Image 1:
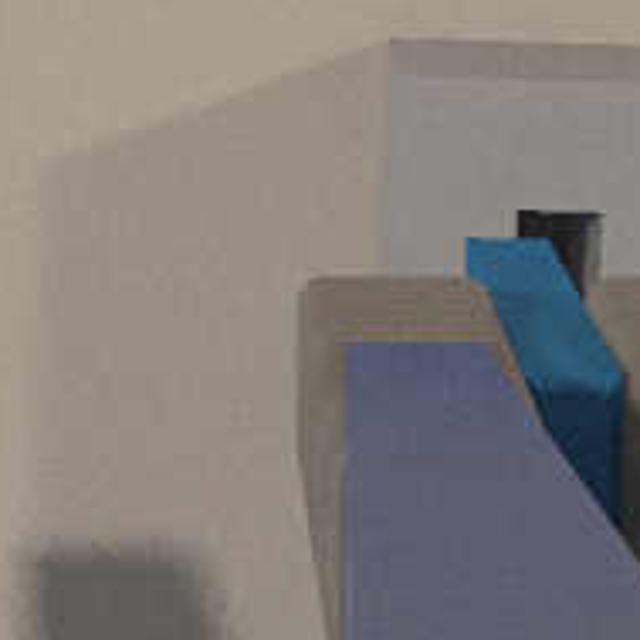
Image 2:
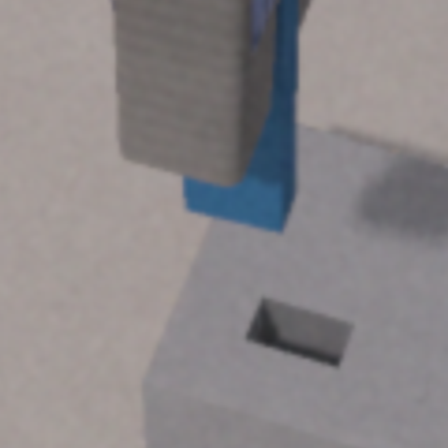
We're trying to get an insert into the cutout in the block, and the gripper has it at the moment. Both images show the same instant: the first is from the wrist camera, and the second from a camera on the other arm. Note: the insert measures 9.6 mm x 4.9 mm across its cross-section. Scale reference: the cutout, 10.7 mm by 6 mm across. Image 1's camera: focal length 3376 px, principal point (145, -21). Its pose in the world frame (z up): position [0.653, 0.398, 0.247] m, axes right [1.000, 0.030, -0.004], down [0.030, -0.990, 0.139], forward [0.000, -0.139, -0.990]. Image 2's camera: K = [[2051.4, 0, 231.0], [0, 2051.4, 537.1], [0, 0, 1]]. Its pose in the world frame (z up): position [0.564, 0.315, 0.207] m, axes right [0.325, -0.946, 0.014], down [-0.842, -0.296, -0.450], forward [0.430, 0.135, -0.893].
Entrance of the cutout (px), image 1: (556, 287)
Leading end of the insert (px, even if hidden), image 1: (504, 314)
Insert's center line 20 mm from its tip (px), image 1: (536, 388)
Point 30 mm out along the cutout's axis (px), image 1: (614, 401)
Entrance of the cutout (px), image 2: (300, 332)
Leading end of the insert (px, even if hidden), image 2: (241, 205)
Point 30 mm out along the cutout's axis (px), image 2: (313, 163)
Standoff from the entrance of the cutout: 29.6 mm
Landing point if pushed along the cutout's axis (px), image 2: (236, 369)
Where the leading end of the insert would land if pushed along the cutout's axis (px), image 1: (461, 213)
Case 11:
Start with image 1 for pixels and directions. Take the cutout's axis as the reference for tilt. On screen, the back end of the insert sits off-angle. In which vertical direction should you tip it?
Down
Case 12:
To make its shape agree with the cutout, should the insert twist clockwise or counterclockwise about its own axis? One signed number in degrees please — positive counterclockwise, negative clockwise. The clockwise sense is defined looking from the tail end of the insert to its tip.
-2
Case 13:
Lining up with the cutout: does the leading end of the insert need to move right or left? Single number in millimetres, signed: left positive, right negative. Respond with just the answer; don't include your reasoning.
-6.6
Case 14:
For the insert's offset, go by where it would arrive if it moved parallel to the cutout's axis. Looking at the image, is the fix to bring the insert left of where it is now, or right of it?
The fix is to bring it right.
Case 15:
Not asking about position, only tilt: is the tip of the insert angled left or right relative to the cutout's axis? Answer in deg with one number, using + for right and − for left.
1
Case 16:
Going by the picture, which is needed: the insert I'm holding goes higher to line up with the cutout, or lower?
lower
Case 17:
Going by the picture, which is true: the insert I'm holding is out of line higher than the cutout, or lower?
higher
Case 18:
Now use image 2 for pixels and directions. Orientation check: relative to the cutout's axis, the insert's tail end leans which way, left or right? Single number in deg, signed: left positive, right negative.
2
